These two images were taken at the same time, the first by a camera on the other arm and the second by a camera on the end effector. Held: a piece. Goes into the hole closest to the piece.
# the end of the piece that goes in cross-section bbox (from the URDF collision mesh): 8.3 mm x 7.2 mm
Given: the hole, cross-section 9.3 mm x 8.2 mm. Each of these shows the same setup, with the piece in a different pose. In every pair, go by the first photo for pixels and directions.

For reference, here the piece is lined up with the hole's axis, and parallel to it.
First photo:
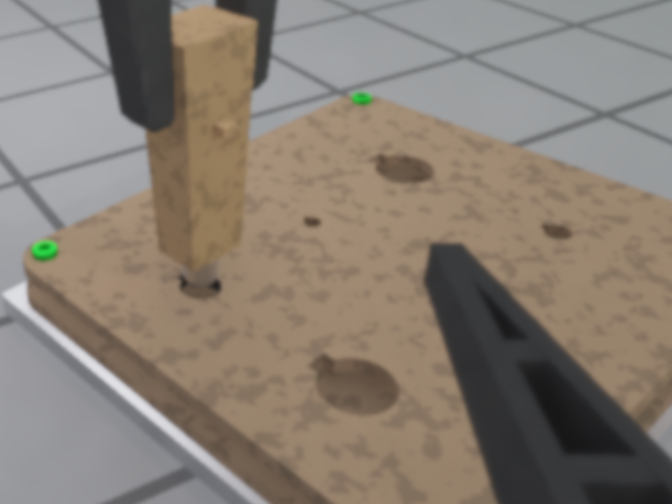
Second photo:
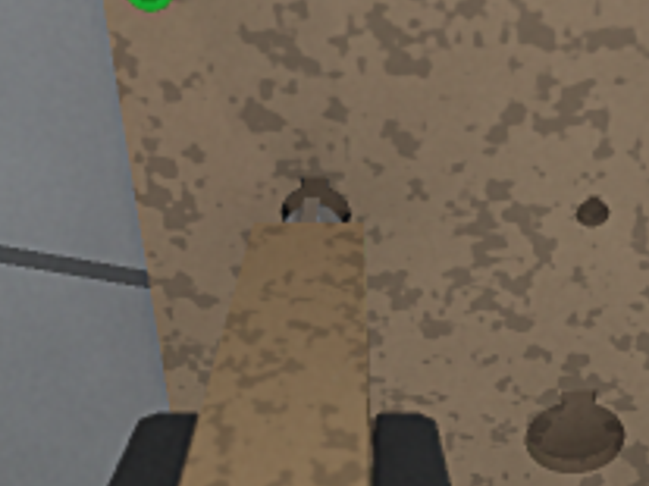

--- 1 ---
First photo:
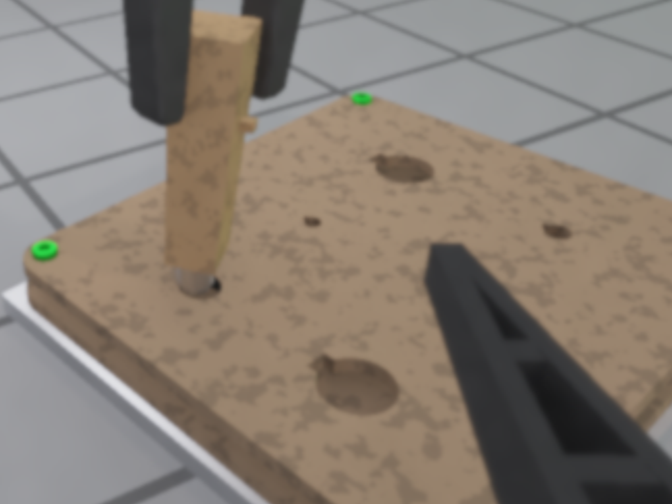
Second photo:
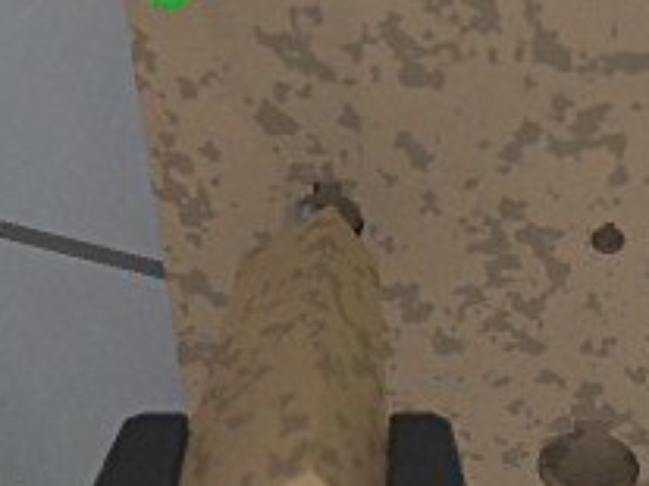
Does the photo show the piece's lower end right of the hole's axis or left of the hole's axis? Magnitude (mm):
left, 1.3 mm

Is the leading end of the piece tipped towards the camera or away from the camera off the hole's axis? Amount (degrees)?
towards, 5 degrees
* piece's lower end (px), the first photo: (194, 287)
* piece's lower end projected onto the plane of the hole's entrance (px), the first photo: (194, 289)

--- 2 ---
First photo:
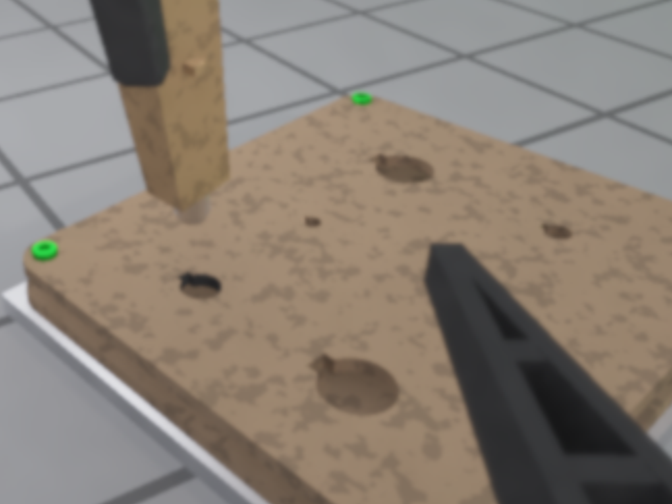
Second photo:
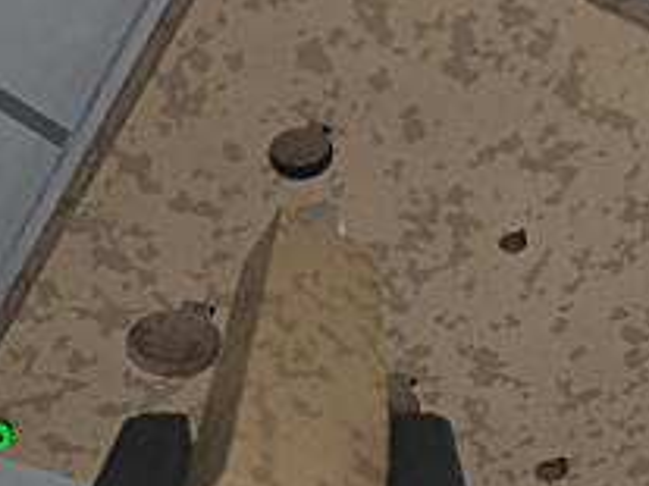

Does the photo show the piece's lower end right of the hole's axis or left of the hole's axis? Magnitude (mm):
left, 1.0 mm

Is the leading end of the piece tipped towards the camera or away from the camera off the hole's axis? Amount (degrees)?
away, 6 degrees
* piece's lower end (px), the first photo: (193, 216)
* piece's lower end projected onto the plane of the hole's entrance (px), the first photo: (195, 282)

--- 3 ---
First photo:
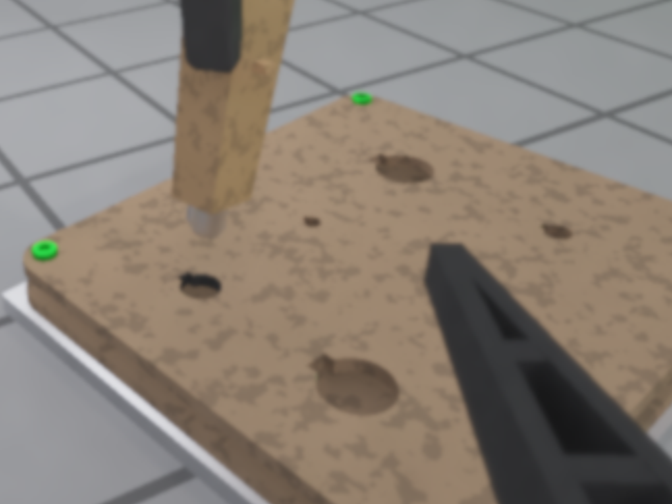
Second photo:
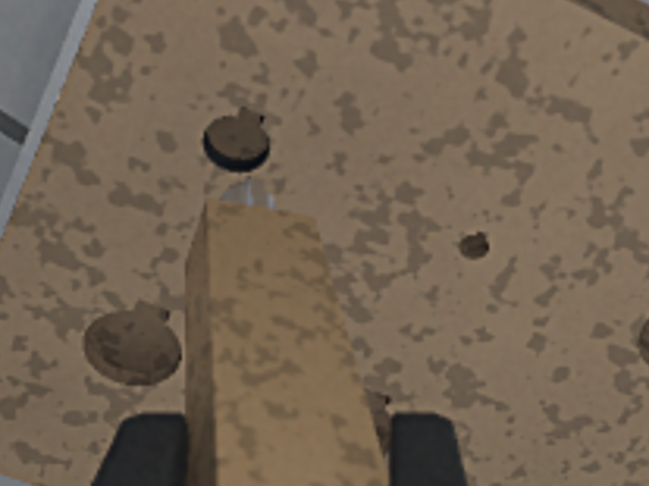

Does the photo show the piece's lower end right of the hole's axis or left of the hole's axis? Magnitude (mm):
right, 1.3 mm

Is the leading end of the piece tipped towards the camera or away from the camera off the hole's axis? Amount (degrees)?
towards, 8 degrees
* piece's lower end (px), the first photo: (206, 232)
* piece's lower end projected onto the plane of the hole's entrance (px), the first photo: (207, 280)

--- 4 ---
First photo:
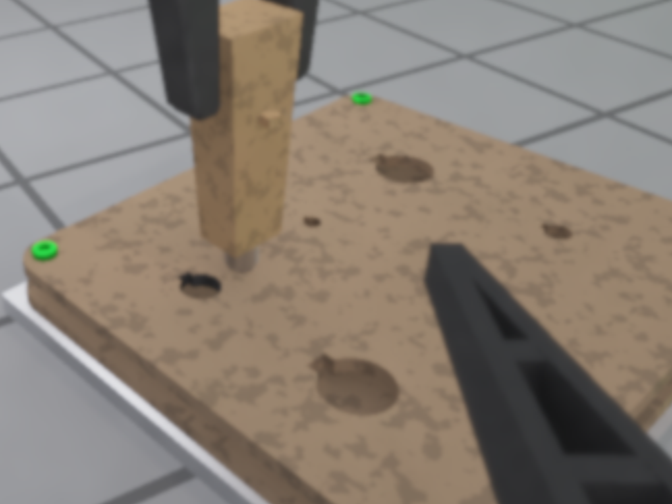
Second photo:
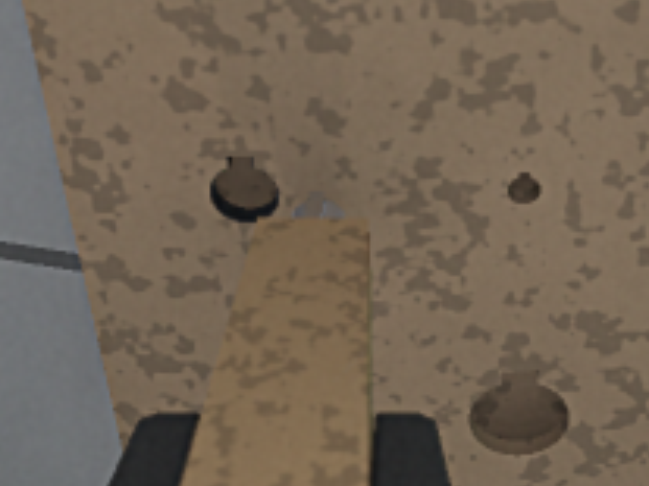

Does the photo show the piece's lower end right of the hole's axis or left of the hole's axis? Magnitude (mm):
right, 8.0 mm

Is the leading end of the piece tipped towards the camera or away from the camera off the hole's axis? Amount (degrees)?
away, 1 degree
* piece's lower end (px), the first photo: (240, 265)
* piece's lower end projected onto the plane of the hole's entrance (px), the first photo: (240, 272)
